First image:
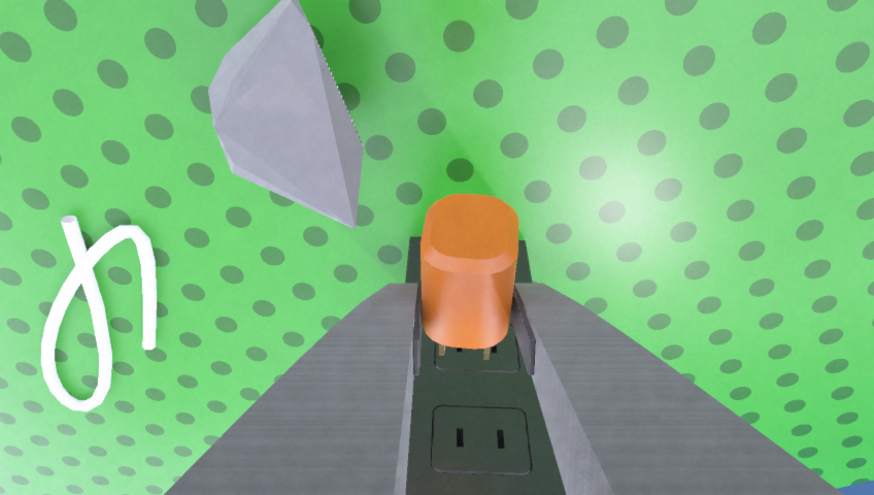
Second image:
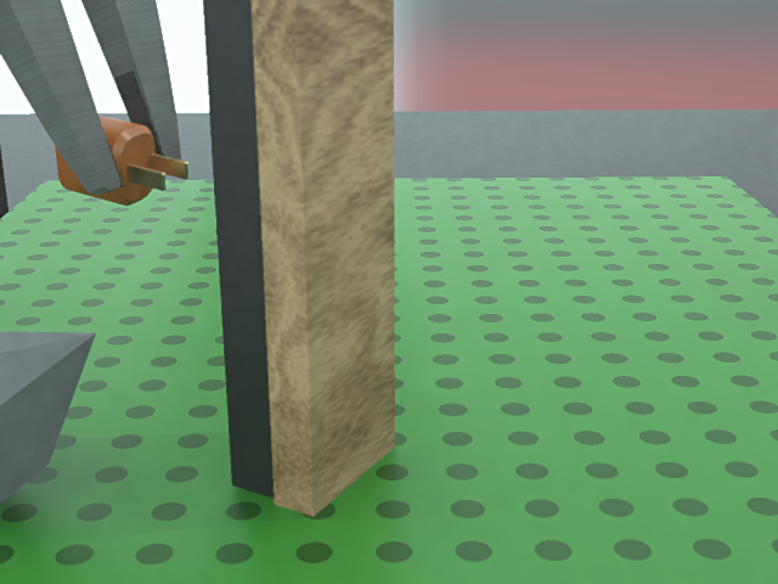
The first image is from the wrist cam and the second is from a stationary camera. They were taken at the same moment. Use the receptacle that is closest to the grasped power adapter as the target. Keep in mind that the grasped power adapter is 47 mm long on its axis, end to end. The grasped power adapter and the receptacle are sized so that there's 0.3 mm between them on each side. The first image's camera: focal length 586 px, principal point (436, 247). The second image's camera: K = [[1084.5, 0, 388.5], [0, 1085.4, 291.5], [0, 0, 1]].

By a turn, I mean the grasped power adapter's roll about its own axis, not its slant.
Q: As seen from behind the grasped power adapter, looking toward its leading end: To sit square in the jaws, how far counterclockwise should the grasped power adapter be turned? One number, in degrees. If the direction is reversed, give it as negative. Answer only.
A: 7
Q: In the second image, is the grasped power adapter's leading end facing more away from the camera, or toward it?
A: Toward
